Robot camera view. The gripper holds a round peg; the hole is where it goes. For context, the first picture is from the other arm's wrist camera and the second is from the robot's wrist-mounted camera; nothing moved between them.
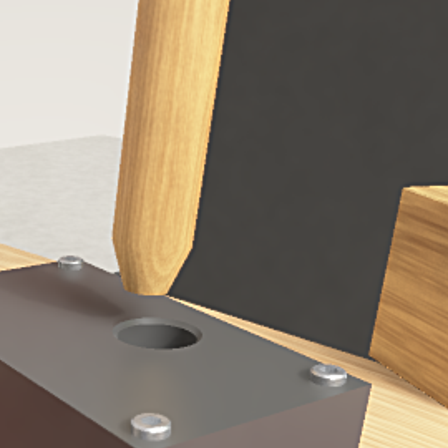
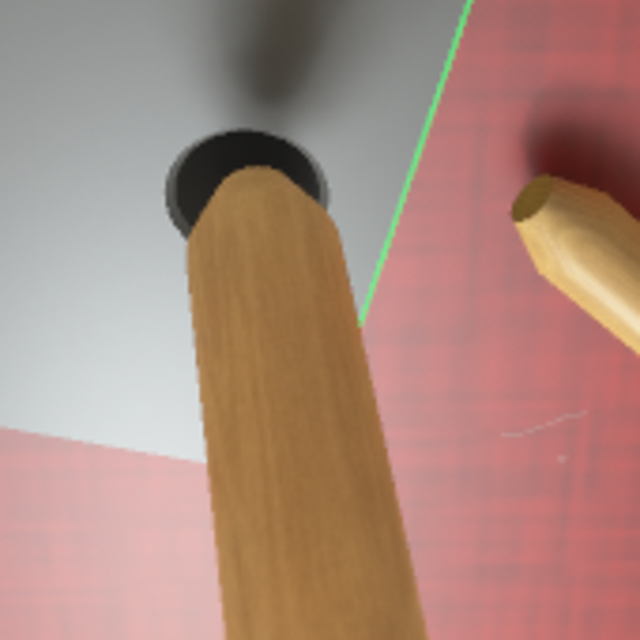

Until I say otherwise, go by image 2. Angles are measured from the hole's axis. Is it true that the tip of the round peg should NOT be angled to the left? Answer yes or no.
yes
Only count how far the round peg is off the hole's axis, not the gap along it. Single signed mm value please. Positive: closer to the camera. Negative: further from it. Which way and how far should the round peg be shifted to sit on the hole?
-5
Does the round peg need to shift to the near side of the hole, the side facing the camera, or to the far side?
far
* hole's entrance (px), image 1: (157, 332)
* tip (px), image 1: (145, 290)
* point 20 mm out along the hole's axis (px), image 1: (164, 233)
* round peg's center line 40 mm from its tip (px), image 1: (173, 74)
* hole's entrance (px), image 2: (247, 196)
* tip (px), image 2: (255, 200)
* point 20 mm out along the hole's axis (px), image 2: (241, 306)
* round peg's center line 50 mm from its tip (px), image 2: (308, 527)
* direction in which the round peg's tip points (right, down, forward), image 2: [-0.17, -0.59, 0.79]
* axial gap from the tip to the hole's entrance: 8 mm
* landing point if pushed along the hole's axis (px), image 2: (257, 162)
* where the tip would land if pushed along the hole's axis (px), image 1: (143, 325)
